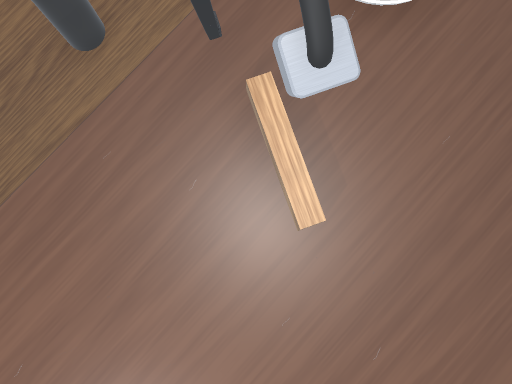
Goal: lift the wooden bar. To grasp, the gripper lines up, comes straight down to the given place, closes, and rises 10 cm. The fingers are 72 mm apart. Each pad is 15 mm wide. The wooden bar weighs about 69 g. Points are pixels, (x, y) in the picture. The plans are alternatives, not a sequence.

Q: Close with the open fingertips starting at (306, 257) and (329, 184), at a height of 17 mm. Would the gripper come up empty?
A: Yes.

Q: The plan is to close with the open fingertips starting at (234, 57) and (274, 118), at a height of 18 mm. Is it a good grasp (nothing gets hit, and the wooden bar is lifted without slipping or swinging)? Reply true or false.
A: false

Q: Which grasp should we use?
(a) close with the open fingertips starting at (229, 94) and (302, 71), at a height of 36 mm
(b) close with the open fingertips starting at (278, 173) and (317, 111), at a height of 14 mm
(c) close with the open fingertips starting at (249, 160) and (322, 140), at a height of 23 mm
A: (c)

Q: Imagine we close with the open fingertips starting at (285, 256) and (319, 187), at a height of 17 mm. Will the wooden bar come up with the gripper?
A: No.

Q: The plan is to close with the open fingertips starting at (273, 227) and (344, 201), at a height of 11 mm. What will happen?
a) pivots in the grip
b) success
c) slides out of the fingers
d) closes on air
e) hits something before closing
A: b

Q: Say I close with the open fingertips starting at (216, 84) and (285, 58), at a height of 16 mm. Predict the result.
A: The fingers miss it, and close on air.
